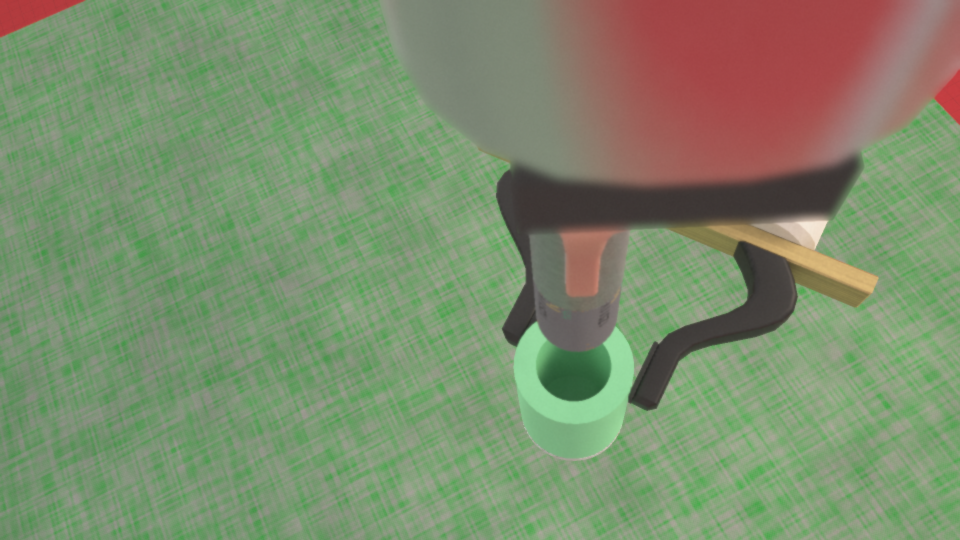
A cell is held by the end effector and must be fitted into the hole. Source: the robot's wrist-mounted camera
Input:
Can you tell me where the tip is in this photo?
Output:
[576, 314]
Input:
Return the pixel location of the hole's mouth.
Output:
[573, 365]
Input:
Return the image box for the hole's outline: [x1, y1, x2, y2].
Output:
[536, 330, 611, 401]
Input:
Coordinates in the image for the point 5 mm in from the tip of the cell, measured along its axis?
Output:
[576, 306]
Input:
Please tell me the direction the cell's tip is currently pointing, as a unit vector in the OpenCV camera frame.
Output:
[0.09, 0.43, 0.90]
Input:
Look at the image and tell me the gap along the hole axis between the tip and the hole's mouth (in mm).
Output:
27.2 mm
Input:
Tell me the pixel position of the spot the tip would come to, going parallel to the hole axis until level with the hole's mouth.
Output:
[575, 350]
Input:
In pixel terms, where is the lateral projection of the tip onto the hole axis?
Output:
[574, 330]
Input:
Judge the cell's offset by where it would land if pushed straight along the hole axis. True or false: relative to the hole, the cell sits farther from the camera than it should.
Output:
True
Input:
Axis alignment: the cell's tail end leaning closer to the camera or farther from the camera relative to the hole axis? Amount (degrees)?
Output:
0°
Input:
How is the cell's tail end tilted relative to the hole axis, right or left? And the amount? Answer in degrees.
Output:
0°
